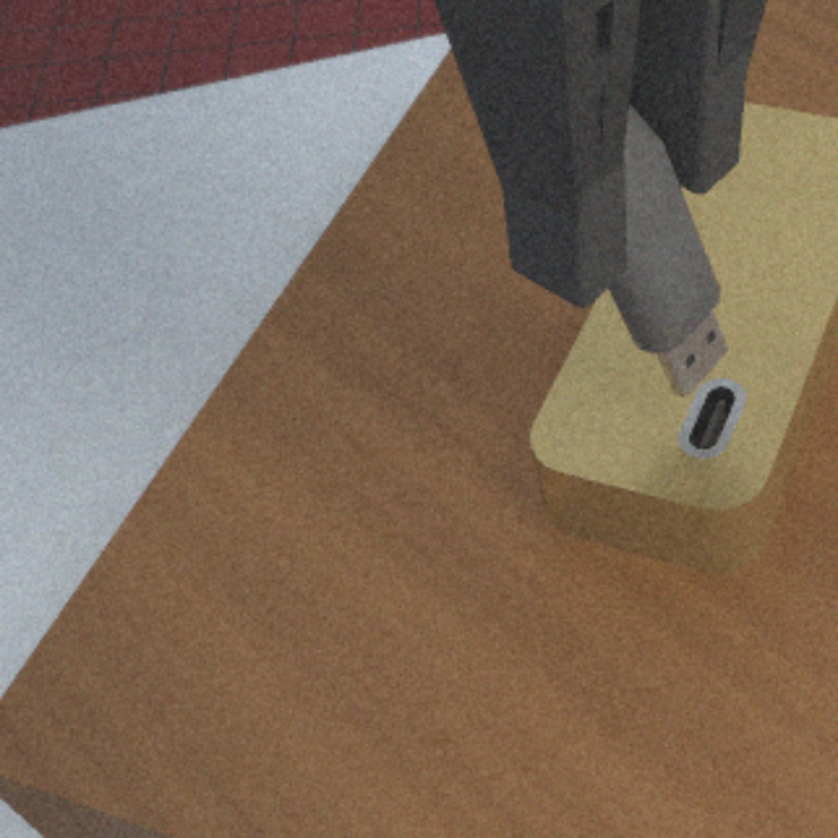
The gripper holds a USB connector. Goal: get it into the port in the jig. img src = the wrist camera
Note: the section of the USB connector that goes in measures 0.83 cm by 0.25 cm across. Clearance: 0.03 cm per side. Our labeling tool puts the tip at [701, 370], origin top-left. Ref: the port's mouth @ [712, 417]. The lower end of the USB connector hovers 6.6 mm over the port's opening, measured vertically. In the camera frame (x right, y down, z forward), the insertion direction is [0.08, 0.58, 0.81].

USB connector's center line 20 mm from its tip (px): [633, 213]
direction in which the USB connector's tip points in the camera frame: [0.36, 0.67, 0.65]
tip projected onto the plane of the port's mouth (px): [703, 411]
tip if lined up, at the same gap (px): [711, 377]
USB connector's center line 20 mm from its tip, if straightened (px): [696, 225]
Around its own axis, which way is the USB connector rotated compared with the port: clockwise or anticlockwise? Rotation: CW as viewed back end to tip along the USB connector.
clockwise
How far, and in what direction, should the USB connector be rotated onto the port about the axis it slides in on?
17 degrees counterclockwise
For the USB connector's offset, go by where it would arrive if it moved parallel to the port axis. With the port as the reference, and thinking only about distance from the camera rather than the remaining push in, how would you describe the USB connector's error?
Further from the camera than the target
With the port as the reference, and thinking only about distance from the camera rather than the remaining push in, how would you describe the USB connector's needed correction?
Closer to the camera
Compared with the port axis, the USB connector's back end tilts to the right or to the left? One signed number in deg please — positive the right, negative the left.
-17
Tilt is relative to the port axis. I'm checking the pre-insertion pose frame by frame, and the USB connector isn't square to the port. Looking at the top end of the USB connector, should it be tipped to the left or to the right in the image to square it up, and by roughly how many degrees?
To the right, about 17°
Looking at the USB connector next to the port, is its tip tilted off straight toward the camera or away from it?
Its tip is tilted off toward the camera.
